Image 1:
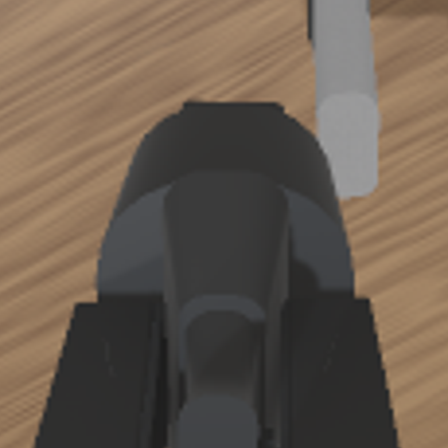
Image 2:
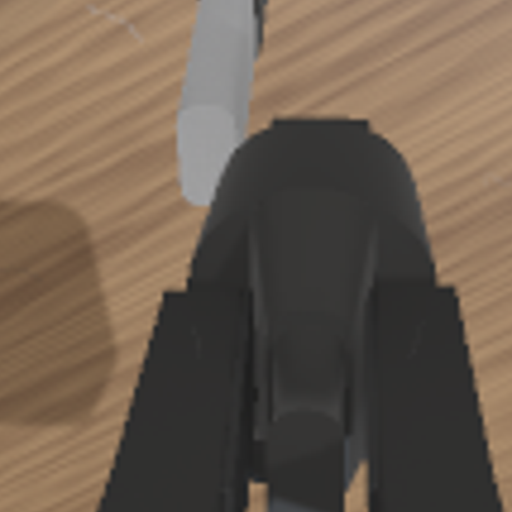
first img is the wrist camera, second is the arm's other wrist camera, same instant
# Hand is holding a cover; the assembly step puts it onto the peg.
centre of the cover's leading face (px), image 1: [232, 171]
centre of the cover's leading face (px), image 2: [319, 185]
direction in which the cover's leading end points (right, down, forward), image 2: [0.01, -0.48, 0.88]
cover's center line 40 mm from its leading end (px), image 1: [222, 381]
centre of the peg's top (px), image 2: [207, 157]
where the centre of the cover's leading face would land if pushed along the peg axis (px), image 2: [320, 158]
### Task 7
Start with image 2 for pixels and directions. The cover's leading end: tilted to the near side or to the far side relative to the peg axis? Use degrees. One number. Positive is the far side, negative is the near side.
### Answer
0
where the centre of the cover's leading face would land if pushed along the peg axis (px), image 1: [233, 144]
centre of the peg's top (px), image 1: [348, 146]
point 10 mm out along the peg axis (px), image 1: [351, 189]
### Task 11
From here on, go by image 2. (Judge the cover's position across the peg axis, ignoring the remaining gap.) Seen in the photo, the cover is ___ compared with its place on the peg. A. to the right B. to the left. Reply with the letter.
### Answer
A
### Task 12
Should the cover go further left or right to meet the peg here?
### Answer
left
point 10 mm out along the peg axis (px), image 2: [201, 200]
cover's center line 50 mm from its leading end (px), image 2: [306, 460]
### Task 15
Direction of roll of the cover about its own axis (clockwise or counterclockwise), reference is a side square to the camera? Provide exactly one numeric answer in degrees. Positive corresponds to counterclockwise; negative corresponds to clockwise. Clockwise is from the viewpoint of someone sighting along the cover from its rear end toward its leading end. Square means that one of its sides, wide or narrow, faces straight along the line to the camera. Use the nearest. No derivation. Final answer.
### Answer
2
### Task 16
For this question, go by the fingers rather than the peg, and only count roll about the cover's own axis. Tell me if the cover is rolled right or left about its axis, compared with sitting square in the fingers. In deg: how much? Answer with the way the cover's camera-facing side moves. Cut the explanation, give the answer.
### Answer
right, 2°
